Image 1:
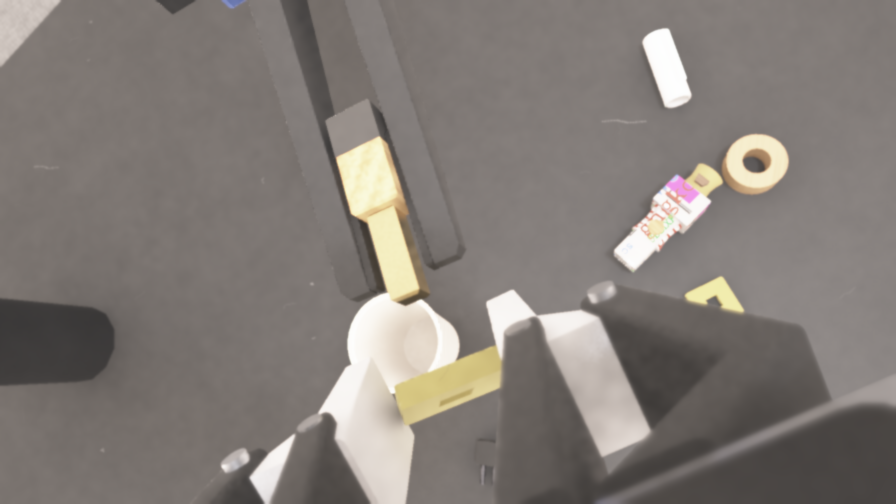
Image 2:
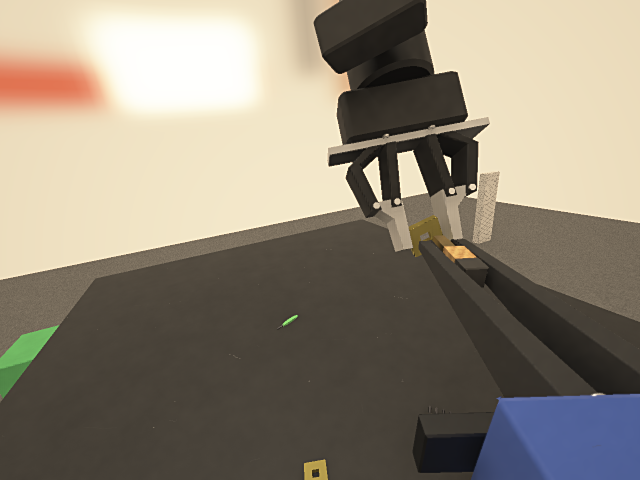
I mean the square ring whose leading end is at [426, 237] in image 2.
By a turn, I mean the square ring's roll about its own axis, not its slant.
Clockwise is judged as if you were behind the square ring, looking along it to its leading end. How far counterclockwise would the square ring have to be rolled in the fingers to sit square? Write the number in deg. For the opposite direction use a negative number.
17
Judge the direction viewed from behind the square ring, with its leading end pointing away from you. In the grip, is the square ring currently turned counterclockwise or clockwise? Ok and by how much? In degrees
17 deg clockwise
